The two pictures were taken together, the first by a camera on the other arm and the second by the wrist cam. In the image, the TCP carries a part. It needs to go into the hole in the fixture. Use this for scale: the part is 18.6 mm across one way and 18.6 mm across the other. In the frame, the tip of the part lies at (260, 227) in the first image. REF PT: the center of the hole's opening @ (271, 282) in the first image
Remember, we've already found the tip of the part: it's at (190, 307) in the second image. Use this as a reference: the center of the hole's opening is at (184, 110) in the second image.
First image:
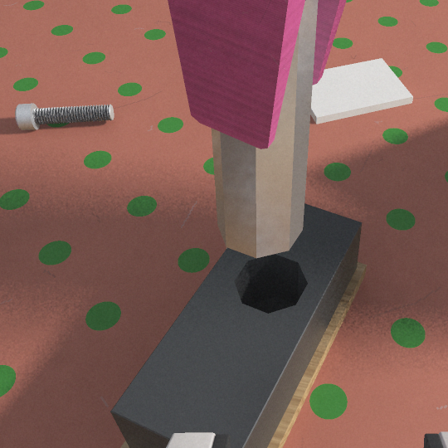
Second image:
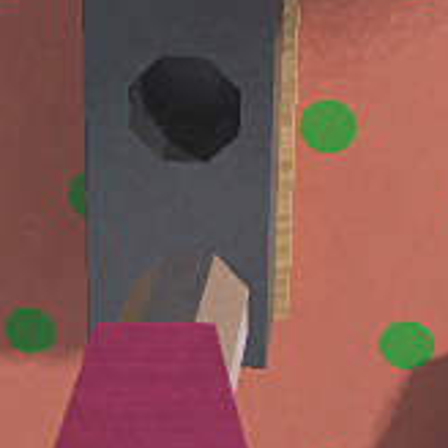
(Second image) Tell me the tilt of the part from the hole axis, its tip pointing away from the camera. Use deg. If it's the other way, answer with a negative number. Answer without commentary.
5
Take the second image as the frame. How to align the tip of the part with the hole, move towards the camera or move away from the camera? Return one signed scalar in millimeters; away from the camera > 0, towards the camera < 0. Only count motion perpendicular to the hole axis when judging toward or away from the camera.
-14
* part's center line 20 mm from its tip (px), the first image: (260, 159)
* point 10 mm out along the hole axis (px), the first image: (269, 262)
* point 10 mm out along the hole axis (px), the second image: (177, 129)
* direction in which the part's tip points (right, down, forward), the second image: [0.14, -0.20, 0.97]
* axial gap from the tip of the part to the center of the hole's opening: 46 mm
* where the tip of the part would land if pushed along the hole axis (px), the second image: (220, 191)
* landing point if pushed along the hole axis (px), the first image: (267, 331)
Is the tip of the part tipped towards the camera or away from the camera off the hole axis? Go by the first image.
towards
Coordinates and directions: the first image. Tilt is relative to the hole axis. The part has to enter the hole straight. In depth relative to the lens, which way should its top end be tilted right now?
Toward the lens
